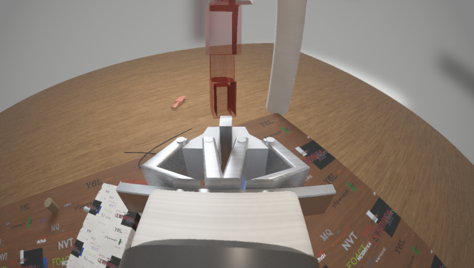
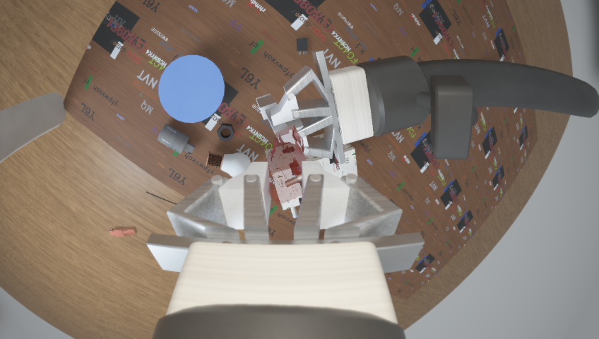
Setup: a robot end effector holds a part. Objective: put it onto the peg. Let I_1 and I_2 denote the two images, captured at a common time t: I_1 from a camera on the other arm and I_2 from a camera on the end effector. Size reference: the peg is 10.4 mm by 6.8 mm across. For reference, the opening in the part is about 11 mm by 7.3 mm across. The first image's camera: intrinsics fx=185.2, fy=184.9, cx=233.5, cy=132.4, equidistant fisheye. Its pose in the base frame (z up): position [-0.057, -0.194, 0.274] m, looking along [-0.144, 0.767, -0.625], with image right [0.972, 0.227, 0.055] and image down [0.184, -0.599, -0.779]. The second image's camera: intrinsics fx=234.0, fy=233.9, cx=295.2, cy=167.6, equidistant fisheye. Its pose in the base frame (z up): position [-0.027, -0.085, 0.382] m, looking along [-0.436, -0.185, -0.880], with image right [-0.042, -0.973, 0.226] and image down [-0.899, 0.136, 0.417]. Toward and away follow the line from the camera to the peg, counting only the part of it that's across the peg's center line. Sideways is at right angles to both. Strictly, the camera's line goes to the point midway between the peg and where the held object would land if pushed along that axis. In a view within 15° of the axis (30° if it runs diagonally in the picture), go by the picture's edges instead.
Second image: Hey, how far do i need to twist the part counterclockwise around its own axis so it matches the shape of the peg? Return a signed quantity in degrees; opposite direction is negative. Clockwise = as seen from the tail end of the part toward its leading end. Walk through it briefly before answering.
Across its leading end, its midline runs from [279, 139] to [297, 130]
Matched to the peg, that would run from [278, 137] to [298, 132]
So it's rolled about 14° counterclockwise
Answer: -14
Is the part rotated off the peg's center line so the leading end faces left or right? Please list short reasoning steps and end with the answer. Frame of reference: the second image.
Leading end at [288, 134]
50 mm back along its center line: [286, 171]
If it were straight, that would be at [307, 166]
The difference has a component of 20.7 px left
At about 1.84 px/mm, that's 20.7 / 1.84 = 11.2 mm
Its tail end leans asin(11.2 / 50) = 13° that way, so its leading end points right
Answer: right
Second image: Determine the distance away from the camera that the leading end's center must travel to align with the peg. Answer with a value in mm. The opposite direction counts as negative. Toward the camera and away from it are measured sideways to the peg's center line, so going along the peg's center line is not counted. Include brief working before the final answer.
The second image: leading end at [288, 134], peg at [281, 131]
The first image: leading end at [222, 113], peg at [225, 120]
Let g be the gap along the axis, d the offset away from the second image's camera, and s the offset to the right in the second image
s ≈ 2.7 mm
In the second image it looks 4.5 mm out along the axis: 0.37 g + 0.93 d - 0.02 s = 4.5
In the first image it looks 3.9 mm out along the axis: 0.82 g - 0.09 d - 0.56 s = 3.9
Solving: g = 6.8 mm, d = 2.2 mm
Answer: -2.2
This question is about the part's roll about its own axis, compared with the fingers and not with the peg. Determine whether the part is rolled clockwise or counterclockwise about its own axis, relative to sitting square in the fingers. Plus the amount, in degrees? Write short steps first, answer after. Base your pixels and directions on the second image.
Across its leading end, its midline runs from [279, 139] to [297, 130]
Square in the fingers, that would run from [277, 135] to [298, 134]
So it's rolled about 28° counterclockwise
Answer: counterclockwise, 28 deg
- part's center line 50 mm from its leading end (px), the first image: [221, 16]
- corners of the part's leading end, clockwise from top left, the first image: [210, 110], [229, 108], [236, 117], [213, 119]
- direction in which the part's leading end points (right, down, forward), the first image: [-0.01, 0.91, 0.42]
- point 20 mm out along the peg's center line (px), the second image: [287, 141]
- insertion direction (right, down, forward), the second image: [-0.24, -0.46, 0.85]
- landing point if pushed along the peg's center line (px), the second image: [286, 131]
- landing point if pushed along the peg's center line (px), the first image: [222, 124]
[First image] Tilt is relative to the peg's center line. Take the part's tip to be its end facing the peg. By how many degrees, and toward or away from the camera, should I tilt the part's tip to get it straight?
13 degrees, away from the camera.
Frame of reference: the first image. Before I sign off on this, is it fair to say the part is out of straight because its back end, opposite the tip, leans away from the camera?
Yes
